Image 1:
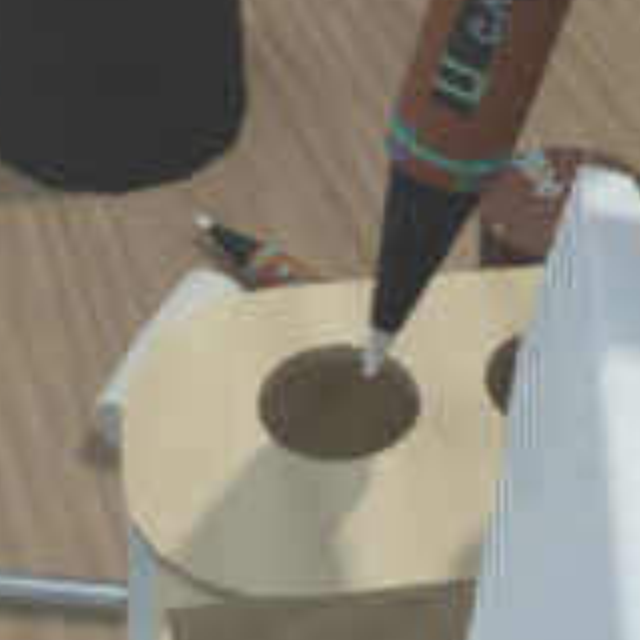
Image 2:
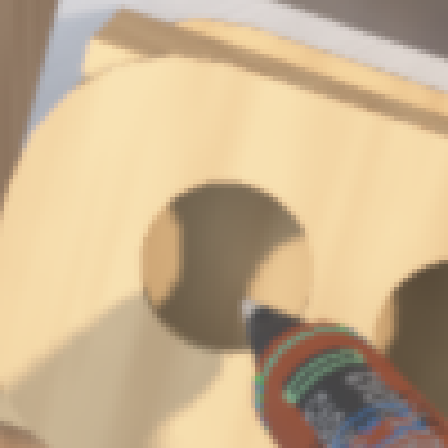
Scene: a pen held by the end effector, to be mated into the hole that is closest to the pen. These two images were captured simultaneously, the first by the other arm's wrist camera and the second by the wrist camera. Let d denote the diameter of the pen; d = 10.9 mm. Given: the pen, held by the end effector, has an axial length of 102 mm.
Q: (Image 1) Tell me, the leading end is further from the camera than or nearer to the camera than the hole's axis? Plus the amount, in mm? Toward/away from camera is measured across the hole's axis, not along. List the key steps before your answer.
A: Image 1: leading end at [368, 372], hole at [339, 400]
Image 2: leading end at [248, 304], hole at [226, 269]
Let g be the gap along the axis, d the offset away from image 1's camera, and s the offset to the right in image 1
s ≈ 2.8 mm
In image 1 it looks 2.6 mm out along the axis: 0.7 g + 0.72 d - 0.01 s = 2.6
In image 2 it looks 2.4 mm out along the axis: 0.22 g - 0.97 d + 0.09 s = 2.4
Solving: g = 4.9 mm, d = -1.1 mm
Answer: 1.1 mm nearer
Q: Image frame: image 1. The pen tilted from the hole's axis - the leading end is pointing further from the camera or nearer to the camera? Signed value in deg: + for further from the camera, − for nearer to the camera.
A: -4
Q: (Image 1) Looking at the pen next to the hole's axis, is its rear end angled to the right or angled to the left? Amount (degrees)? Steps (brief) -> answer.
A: Leading end at [368, 372]
30 mm back along its center line: [461, 108]
If it were straight, that would be at [365, 112]
The difference has a component of 97.5 px to the right
At about 12.05 px/mm, that's 97.5 / 12.05 = 8.1 mm
Its rear end leans asin(8.1 / 30) = 16° that way, so its leading end points to the left
Answer: 16° right
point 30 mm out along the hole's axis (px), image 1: [331, 153]
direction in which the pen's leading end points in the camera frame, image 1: [-0.30, 0.76, 0.58]
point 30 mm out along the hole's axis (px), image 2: [202, 351]
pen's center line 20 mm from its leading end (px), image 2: [302, 368]
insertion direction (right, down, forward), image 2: [0.01, -0.43, 0.91]
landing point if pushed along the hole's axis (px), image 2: [250, 292]
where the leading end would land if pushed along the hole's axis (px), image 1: [368, 408]
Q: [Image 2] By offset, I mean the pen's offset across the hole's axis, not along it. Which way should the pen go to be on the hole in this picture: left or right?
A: left
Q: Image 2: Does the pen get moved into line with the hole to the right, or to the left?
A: left
